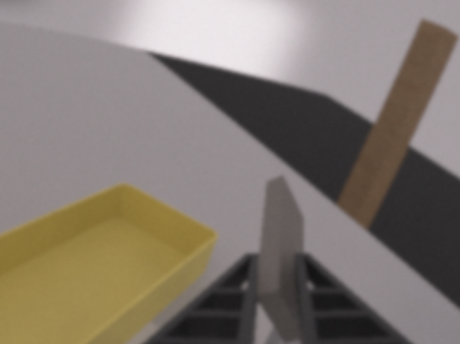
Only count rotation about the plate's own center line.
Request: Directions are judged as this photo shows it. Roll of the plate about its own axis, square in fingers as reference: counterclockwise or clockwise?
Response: Counterclockwise
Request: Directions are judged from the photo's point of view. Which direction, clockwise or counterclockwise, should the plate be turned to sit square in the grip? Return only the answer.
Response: Clockwise
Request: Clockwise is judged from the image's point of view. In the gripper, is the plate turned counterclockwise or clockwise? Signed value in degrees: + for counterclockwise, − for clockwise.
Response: 24
